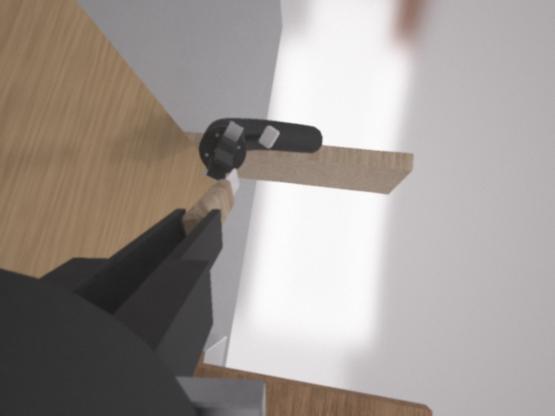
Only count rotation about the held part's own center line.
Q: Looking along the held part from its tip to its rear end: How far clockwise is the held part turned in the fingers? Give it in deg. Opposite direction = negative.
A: 9.7
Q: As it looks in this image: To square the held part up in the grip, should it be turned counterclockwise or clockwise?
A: clockwise
